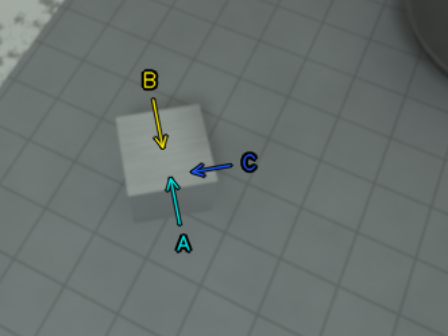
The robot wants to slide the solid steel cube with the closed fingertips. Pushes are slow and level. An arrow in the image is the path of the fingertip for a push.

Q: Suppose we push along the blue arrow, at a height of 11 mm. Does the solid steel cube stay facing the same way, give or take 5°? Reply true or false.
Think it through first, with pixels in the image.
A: The push goes from (230, 165) to (192, 171).
In the image, it goes mostly left.
The center of mass is at (165, 165). Projected to the push's height, it's at (165, 174).
The push's line passes through the center of mass.
Pushing left, through the center of mass, slides it with almost no turn.
Answer: true
